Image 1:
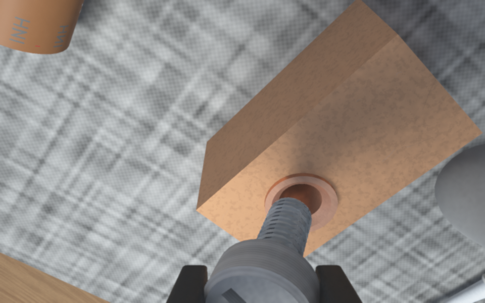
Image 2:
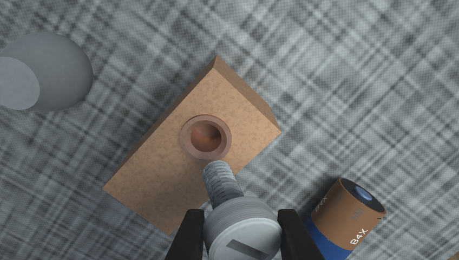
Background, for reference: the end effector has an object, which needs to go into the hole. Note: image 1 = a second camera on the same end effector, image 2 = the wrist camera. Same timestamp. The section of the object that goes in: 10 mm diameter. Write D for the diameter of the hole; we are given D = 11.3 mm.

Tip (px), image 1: [290, 215]
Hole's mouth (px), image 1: [301, 206]
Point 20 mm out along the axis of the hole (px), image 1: [311, 264]
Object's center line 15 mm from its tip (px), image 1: [276, 255]
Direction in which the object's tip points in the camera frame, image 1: [0.28, -0.39, 0.88]
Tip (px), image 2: [216, 172]
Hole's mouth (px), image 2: [205, 140]
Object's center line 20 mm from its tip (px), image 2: [233, 215]
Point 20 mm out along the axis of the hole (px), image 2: [200, 167]
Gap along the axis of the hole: 11.5 mm
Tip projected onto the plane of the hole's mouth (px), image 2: [217, 156]
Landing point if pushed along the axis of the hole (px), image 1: [286, 185]
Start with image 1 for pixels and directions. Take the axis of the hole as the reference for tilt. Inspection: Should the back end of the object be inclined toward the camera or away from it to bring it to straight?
The back end should be inclined 11° away from the camera.
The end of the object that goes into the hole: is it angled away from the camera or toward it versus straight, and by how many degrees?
Away from the camera, 11°
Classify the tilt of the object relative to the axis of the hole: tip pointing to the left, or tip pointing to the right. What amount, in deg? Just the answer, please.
14 degrees right
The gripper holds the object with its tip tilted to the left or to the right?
The tip is tilted to the right.
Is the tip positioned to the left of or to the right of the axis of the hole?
Left
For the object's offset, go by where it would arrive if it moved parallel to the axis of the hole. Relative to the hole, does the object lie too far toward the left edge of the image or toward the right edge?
It lies too far toward the left edge.
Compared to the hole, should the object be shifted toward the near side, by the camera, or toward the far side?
Toward the far side, 7.1 mm.
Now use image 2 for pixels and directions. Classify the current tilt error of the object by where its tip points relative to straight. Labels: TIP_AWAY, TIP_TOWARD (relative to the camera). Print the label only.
TIP_TOWARD
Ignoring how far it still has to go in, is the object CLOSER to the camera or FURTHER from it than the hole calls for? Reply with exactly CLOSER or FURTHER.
FURTHER
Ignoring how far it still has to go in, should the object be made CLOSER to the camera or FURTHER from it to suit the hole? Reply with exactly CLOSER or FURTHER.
CLOSER
